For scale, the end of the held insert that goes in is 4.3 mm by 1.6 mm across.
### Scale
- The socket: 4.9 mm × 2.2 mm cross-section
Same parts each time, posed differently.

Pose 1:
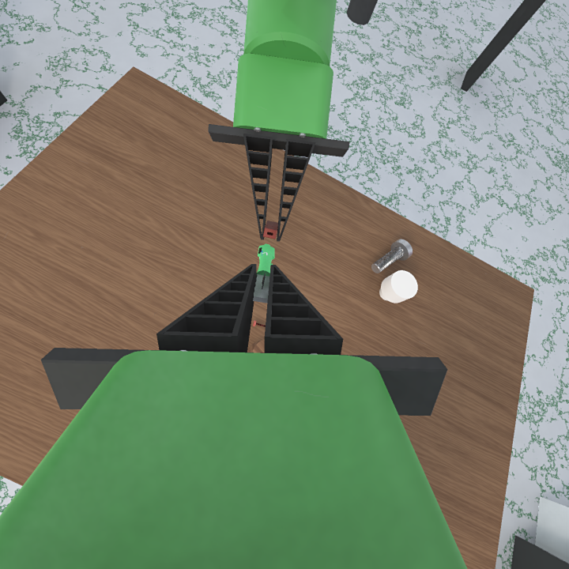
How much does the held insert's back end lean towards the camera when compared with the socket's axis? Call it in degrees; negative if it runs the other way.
1

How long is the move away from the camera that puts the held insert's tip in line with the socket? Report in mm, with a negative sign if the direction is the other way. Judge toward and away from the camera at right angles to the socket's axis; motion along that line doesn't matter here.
-2.5
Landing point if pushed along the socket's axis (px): (269, 236)

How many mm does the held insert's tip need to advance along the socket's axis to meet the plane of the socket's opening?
Unclear from this far: probably 13 to 37 mm. A closer look would help.

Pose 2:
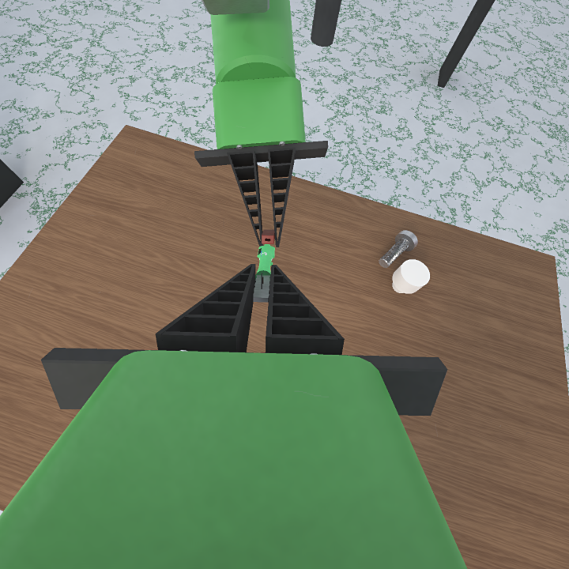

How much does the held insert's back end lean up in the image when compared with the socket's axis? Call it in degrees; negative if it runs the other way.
-4

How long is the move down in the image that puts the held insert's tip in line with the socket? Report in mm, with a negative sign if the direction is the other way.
1.8
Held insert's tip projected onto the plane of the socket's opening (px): (269, 237)

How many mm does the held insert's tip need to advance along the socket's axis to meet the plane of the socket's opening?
Unclear when looking along the axis: probably 18 to 42 mm. A side view would help.

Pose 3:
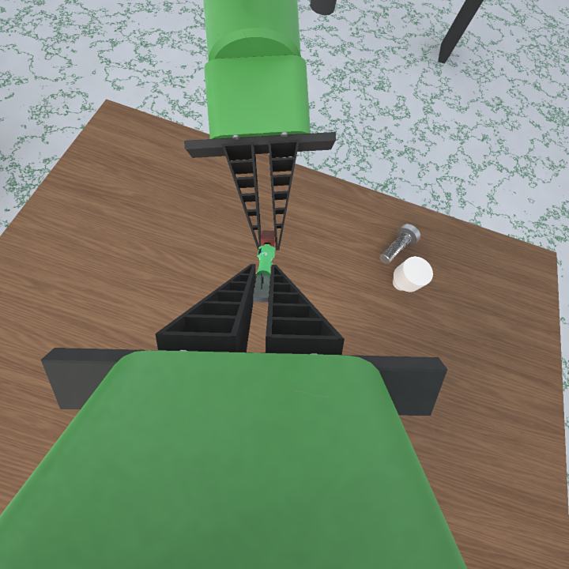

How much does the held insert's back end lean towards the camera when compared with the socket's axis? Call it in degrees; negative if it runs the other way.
0

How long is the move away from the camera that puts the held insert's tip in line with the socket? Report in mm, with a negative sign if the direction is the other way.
0.0
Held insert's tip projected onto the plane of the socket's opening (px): (267, 244)
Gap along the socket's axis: 1.8 mm

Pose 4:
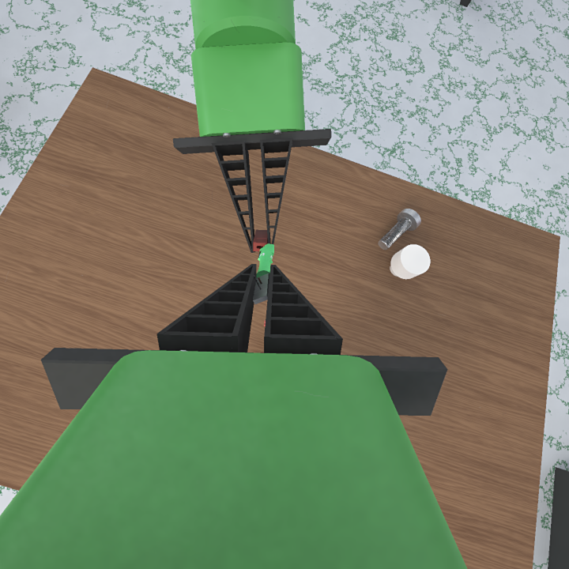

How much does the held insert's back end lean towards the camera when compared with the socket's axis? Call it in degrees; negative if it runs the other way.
7

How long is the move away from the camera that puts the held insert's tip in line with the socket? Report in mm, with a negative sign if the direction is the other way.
3.0
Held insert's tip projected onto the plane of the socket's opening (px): (267, 244)
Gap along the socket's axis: 0.7 mm

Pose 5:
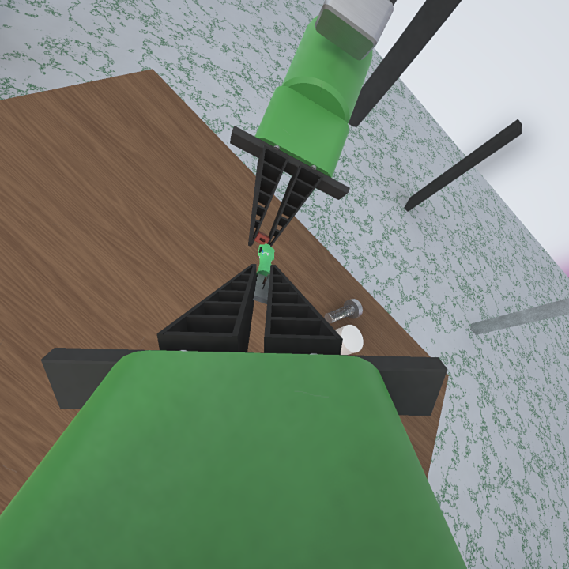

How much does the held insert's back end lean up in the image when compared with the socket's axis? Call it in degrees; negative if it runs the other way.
-10

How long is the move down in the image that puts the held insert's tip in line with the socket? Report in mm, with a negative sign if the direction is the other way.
-1.3
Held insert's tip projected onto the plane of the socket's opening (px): (266, 241)

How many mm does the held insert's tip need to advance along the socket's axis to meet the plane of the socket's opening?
Unclear when looking along the axis: probably 13 to 37 mm. A side view would help.

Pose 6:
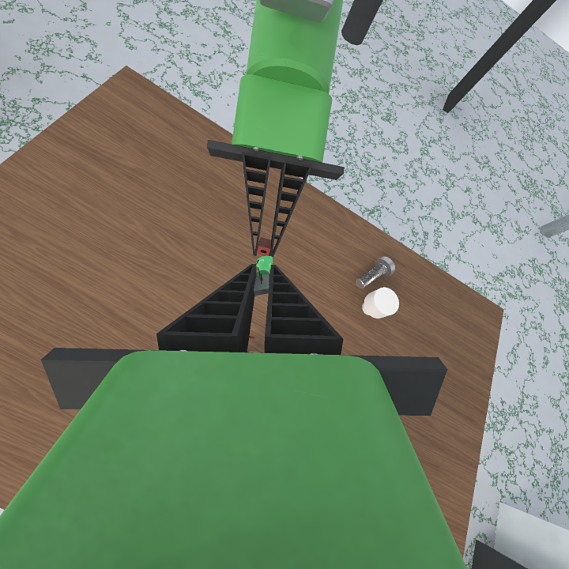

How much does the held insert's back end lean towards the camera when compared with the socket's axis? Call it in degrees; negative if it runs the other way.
9

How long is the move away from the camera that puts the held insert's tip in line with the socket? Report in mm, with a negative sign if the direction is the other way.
2.4
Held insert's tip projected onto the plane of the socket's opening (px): (266, 249)
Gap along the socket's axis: 17.8 mm

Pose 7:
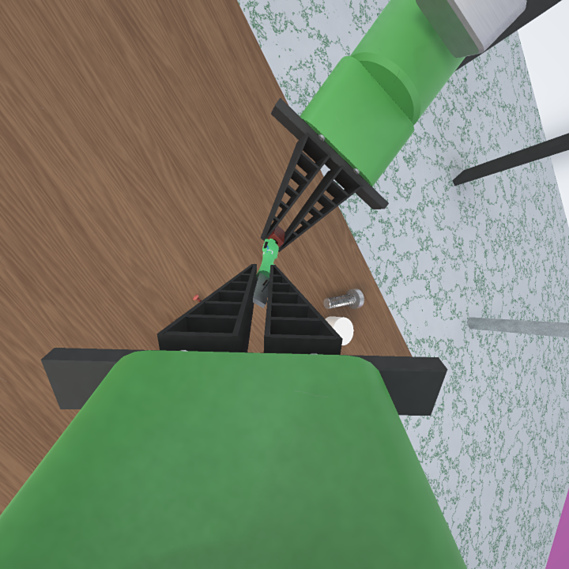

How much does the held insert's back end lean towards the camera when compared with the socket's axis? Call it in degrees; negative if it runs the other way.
0

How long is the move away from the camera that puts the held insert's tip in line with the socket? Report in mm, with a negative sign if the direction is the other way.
1.4
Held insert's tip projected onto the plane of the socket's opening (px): (273, 239)
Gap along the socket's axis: 1.8 mm

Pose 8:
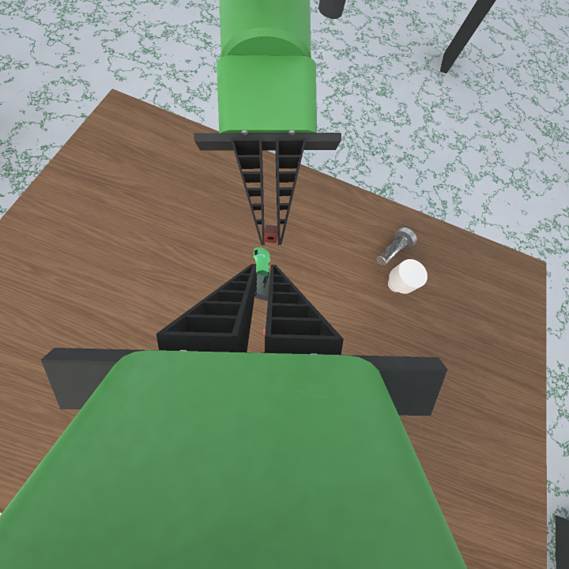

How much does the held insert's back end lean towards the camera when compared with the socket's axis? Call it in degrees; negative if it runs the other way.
3

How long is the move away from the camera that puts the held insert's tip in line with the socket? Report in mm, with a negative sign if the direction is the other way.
-5.7
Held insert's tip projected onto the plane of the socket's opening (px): (262, 244)

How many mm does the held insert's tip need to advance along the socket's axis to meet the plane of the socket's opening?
Unclear from this far: probably 3 to 26 mm. A closer look would help.
